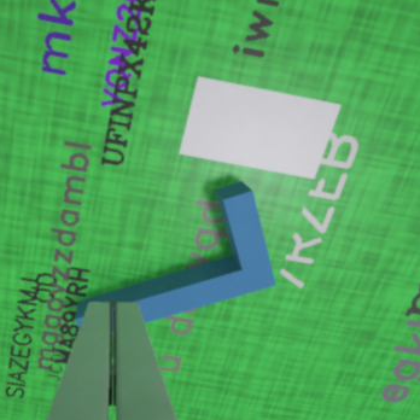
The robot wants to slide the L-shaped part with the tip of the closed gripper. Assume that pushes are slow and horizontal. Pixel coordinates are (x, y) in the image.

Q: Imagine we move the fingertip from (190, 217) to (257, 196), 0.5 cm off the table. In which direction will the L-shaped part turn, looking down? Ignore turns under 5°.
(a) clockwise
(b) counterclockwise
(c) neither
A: a
